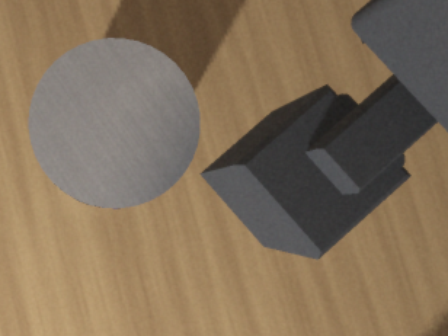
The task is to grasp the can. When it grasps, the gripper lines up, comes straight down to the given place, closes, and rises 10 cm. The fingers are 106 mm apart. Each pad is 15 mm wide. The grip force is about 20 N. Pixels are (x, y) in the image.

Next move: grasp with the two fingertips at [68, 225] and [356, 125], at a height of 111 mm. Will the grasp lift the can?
No
